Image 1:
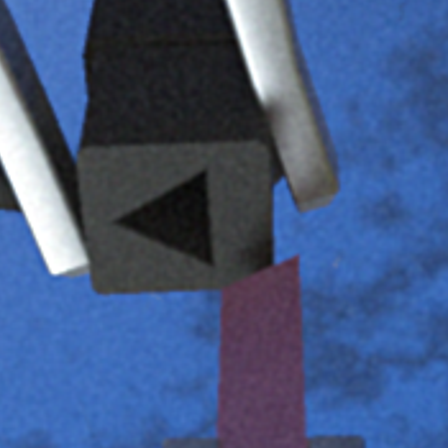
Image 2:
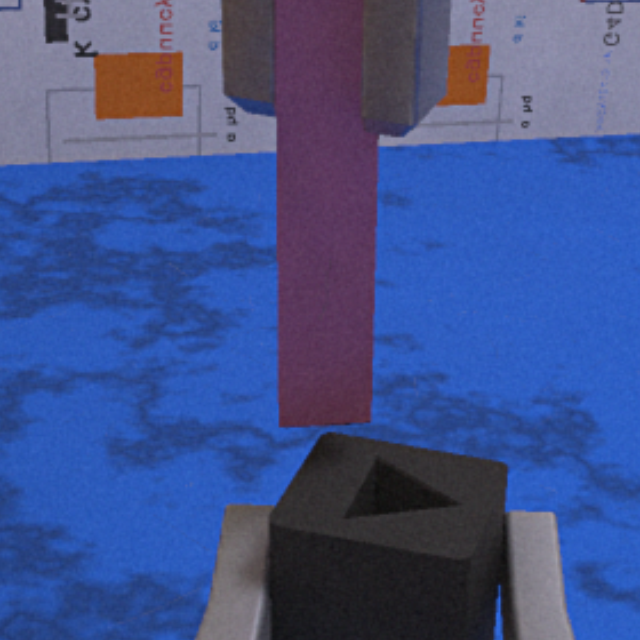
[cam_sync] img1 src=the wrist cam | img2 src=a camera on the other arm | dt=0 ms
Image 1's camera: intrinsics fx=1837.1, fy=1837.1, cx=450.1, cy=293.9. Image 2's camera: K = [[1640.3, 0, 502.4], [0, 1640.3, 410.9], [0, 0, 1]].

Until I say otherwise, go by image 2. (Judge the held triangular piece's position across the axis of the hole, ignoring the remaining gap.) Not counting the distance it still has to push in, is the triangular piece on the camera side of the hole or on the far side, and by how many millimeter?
On the far side, 10 mm.
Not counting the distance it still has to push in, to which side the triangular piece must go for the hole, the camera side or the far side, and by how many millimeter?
To the camera side, 10 mm.
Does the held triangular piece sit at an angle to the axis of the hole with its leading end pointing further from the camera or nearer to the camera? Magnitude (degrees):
further, 1°
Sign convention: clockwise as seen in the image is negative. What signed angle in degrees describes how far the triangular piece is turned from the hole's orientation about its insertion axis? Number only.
-5
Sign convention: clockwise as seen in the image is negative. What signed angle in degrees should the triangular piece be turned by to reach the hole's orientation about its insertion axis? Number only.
5
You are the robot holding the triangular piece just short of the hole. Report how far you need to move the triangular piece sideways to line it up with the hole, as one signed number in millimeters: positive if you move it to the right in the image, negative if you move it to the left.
+8 mm
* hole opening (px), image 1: (178, 219)
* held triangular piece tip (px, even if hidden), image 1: (271, 288)
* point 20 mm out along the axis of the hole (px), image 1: (170, 314)
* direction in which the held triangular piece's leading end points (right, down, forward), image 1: [-0.09, -0.51, 0.86]
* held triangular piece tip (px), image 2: (322, 414)
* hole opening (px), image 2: (392, 492)
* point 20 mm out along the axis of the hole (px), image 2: (399, 319)
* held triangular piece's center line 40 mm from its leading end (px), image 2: (325, 52)
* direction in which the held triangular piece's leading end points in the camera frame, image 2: [-0.06, 0.86, 0.51]
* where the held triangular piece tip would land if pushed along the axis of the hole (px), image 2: (321, 439)
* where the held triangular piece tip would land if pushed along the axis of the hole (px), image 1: (271, 274)
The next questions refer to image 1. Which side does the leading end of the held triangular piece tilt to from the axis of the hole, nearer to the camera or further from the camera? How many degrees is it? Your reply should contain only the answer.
further, 1°
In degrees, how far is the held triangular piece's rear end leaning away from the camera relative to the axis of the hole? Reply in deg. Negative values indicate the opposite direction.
-1
